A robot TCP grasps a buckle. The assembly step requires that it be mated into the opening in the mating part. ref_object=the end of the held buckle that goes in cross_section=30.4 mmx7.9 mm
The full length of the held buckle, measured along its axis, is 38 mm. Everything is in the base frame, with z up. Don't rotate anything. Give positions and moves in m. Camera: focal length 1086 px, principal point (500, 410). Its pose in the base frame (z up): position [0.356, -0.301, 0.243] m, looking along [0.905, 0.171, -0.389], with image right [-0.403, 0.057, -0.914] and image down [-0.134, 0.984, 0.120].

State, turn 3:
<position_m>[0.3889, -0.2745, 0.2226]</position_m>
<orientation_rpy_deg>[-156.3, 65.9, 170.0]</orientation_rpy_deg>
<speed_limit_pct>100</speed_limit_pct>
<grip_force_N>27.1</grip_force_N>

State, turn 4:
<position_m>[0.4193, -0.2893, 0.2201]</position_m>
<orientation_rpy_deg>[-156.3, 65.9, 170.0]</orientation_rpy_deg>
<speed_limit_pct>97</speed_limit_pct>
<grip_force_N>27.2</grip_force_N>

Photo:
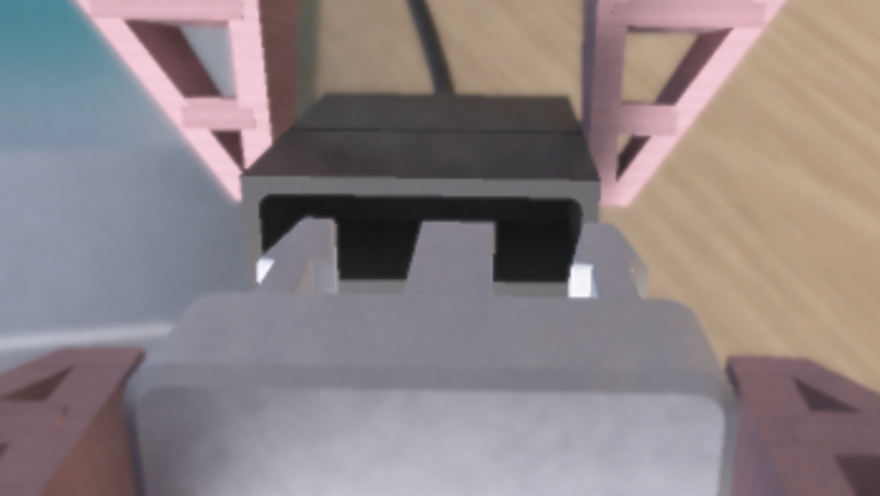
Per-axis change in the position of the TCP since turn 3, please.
[0.0304, -0.0148, -0.0025]
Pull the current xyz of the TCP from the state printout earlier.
[0.4193, -0.2893, 0.2201]
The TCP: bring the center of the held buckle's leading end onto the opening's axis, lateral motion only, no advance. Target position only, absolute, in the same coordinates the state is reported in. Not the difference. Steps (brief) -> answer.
Now at [0.4193, -0.2893, 0.2201]
Move by [0.0018, 0.0004, 0.0037]
x: 0.4193 + 0.0018 = 0.4211
y: -0.2893 + 0.0004 = -0.2889
z: 0.2201 + 0.0037 = 0.2238
=> [0.4211, -0.2889, 0.2238]
